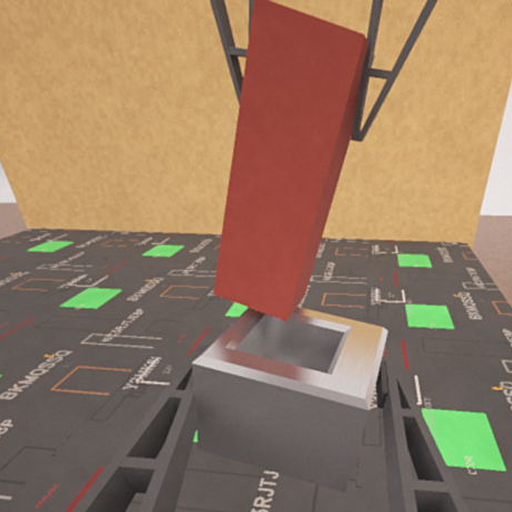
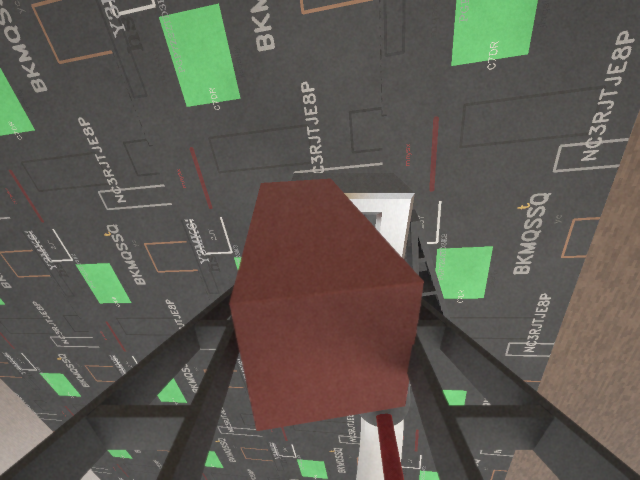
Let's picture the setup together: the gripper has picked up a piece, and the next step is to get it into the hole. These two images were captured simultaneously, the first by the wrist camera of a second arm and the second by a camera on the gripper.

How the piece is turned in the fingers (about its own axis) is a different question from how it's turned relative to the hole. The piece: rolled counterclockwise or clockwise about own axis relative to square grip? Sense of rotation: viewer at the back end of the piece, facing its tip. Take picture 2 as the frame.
counterclockwise
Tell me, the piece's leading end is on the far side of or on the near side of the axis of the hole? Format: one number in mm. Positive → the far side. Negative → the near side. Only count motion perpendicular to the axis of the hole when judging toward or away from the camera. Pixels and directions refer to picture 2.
-19
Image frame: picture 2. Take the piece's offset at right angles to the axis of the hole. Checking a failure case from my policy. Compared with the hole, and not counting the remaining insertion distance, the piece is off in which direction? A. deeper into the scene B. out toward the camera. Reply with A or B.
B
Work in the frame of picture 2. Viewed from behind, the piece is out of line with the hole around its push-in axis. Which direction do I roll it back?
Clockwise
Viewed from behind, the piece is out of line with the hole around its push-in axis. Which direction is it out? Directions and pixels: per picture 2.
Counterclockwise
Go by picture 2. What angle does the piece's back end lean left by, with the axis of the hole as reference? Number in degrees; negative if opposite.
-8
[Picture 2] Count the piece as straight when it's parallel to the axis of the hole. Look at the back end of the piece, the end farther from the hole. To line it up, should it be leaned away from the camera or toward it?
Away
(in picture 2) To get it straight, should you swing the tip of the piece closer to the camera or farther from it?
closer
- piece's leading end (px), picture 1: (262, 295)
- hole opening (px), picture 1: (293, 336)
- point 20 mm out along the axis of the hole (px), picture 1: (299, 283)
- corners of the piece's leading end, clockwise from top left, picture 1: (213, 294), (241, 272), (304, 296), (286, 322)
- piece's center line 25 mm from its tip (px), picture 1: (276, 233)
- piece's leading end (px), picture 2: (298, 213)
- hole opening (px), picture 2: (340, 247)
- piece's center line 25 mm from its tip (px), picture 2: (303, 235)
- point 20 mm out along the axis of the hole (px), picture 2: (343, 269)
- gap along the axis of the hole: 4 mm
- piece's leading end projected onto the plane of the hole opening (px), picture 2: (299, 210)
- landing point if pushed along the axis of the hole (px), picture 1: (261, 304)
